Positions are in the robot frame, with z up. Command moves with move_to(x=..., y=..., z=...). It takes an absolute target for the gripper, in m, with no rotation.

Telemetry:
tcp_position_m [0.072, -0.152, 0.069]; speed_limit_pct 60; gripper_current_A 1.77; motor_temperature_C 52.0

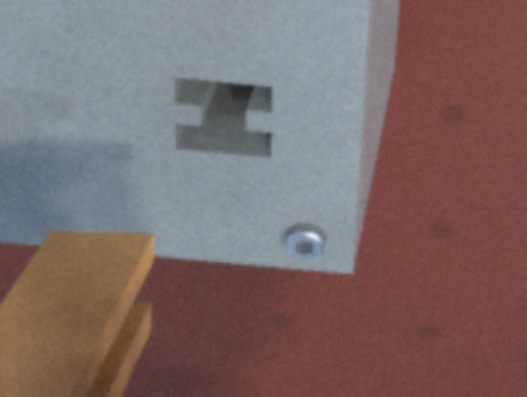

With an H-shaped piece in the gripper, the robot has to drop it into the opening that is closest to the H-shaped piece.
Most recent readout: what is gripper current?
1.77 A
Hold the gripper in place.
move_to(x=0.072, y=-0.152, z=0.069)
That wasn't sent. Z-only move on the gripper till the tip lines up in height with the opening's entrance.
move_to(x=0.072, y=-0.152, z=0.051)
